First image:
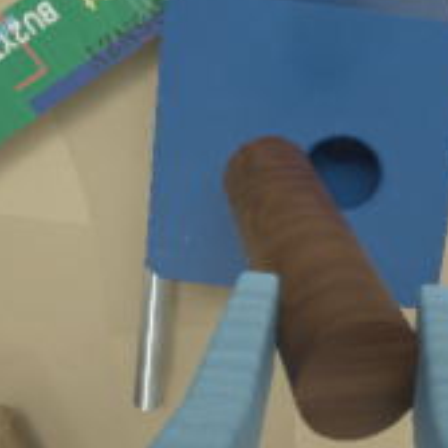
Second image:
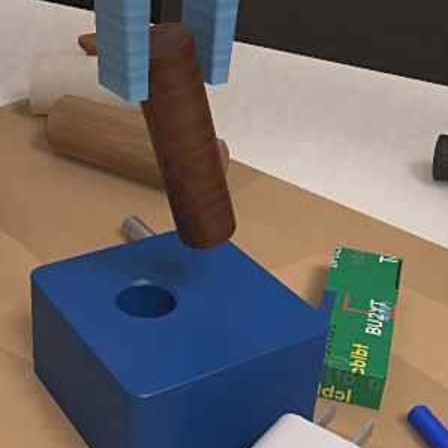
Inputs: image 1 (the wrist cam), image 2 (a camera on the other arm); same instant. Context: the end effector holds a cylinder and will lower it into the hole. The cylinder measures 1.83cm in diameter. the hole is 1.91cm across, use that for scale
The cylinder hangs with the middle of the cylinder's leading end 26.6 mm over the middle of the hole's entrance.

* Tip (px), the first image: (267, 177)
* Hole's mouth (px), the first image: (341, 176)
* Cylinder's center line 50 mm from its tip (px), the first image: (331, 313)
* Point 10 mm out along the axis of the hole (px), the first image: (339, 193)
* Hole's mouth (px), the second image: (145, 298)
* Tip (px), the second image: (207, 228)
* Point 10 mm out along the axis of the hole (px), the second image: (147, 272)
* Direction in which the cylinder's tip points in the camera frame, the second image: [0.22, 0.74, 0.64]
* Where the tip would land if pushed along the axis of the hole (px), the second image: (201, 300)
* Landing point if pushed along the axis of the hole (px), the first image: (282, 132)
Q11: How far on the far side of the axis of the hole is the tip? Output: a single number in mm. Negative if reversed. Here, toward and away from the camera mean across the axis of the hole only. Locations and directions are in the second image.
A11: 1
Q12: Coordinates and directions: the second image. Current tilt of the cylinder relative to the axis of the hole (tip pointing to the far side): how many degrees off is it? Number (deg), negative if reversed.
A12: 11
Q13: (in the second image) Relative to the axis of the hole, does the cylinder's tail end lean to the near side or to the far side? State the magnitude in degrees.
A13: Near side, 11 deg
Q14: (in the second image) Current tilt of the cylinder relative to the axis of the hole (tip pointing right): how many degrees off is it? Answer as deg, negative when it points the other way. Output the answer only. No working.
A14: 15
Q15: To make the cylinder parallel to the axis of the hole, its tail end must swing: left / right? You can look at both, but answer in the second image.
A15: Right
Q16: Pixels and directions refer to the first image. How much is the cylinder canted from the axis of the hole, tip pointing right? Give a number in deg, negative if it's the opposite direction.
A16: -18
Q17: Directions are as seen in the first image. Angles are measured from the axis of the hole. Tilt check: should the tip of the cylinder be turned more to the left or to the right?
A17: right
